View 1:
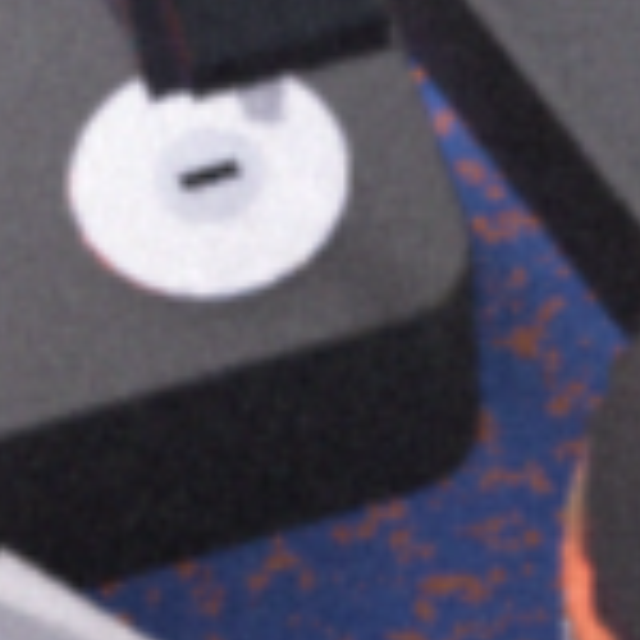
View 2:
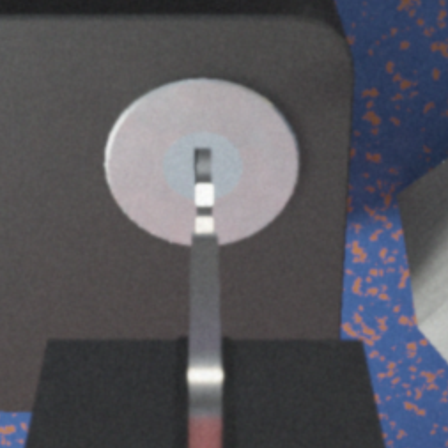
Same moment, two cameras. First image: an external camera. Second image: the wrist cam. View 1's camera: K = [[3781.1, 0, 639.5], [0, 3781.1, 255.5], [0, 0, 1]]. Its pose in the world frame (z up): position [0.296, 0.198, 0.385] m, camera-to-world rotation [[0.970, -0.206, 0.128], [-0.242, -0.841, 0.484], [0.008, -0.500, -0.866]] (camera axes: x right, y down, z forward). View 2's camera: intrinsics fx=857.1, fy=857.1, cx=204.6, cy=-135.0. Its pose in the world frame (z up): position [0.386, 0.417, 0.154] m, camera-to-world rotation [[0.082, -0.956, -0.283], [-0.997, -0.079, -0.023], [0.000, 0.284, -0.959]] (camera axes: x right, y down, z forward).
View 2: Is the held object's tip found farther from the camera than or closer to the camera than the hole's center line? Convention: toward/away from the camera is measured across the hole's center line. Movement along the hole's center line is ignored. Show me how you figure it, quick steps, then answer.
View 2: tip at (204, 153), hole at (202, 166)
View 1: tip at (277, 117), hole at (210, 175)
Let g be the gap along the axis, d the offset away from view 2's camera, and s the offset to the right in view 2
s ≈ 0.2 mm
In view 2 it looks -1.8 mm out along the axis: 0.59 g + 0.81 d = -1.8
In view 1 it looks 7.9 mm across the axis (right is positive): -0.99 d + 0.12 s = 7.9
Solving: g = 7.9 mm, d = -8.0 mm
=> closer
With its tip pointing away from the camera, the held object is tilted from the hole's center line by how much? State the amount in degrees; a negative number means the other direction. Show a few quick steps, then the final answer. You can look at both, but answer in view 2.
Tip at (204, 153)
30 mm back along its center line: (204, 355)
If it were straight, that would be at (204, 323)
The difference has a component of 35.2 px farther from the camera
At about 7.43 px/mm, that's 35.2 / 7.43 = 4.7 mm
Its tail end leans asin(4.7 / 30) = 9° that way, so its tip points closer to the camera
=> -9
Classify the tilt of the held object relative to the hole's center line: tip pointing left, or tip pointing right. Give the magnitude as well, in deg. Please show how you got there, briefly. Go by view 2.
Tip at (204, 153)
30 mm back along its center line: (204, 355)
If it were straight, that would be at (204, 323)
The difference has a component of 1.0 px right
At about 9.26 px/mm, that's 1.0 / 9.26 = 0.1 mm
Its tail end leans asin(0.1 / 30) = 0° that way
=> 0°
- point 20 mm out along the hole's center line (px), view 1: (192, 73)
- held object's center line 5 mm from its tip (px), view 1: (266, 93)
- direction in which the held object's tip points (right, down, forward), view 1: [0.14, 0.45, 0.88]
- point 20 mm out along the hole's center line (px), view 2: (202, 262)
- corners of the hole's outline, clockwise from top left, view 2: (194, 147), (211, 147), (211, 185), (194, 185)
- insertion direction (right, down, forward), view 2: [0.00, -0.28, 0.96]
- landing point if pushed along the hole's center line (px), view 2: (204, 121)
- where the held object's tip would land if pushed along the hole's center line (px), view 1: (283, 156)
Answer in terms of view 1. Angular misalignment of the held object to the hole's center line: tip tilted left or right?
right
